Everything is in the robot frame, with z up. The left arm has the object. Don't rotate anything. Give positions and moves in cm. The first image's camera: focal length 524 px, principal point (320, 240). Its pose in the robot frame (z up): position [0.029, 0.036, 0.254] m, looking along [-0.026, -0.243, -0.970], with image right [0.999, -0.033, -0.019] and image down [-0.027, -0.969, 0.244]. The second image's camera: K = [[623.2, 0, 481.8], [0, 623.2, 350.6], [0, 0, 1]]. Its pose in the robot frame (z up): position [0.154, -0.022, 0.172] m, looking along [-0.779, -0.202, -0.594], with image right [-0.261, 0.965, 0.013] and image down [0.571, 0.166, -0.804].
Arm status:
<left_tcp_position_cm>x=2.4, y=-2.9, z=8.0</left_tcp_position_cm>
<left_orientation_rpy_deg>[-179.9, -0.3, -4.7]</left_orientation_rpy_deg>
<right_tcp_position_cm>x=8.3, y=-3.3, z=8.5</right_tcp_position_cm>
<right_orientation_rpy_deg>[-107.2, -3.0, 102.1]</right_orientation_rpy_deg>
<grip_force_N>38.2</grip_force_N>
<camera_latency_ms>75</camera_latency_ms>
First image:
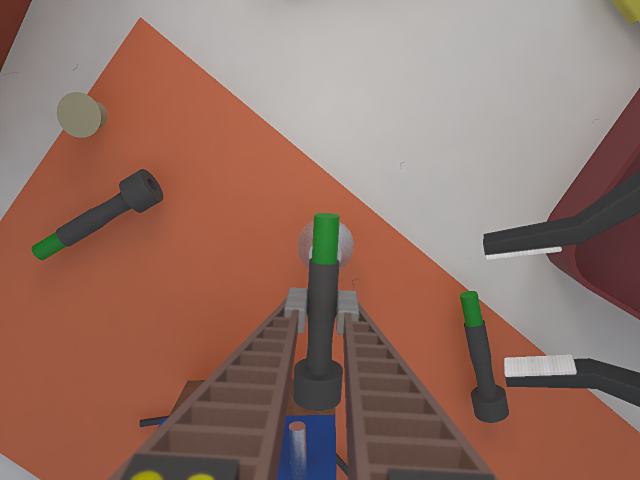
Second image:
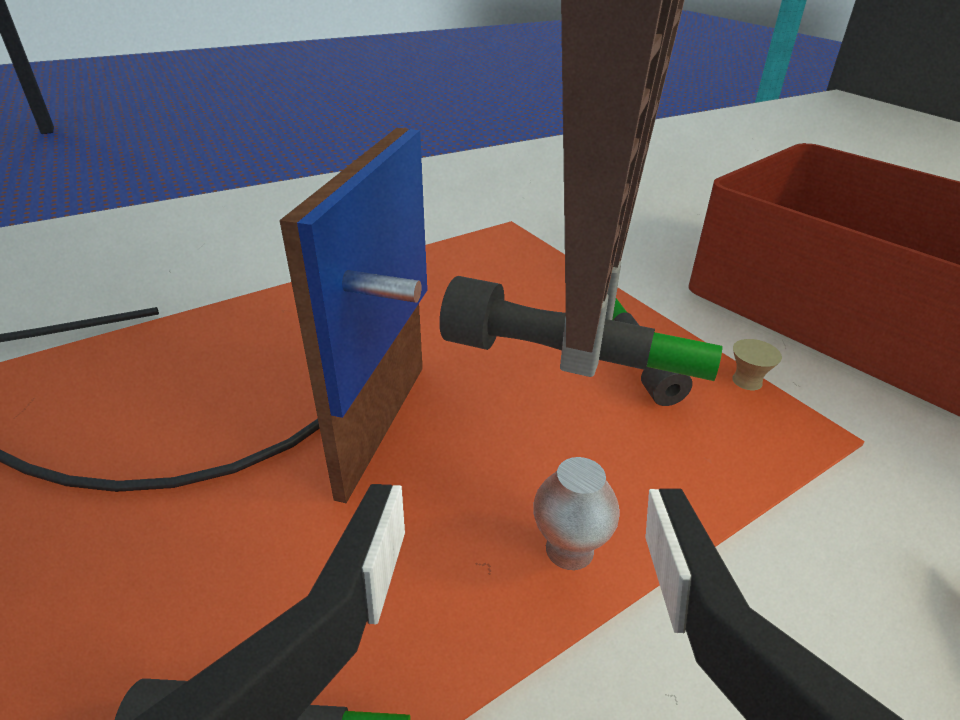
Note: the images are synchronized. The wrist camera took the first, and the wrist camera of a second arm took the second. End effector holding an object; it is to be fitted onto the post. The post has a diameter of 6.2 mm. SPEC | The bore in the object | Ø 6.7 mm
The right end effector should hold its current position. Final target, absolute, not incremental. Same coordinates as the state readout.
x=8.3, y=-3.3, z=8.5

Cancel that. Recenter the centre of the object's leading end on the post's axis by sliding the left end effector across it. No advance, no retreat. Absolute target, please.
x=1.6, y=-2.9, z=7.8
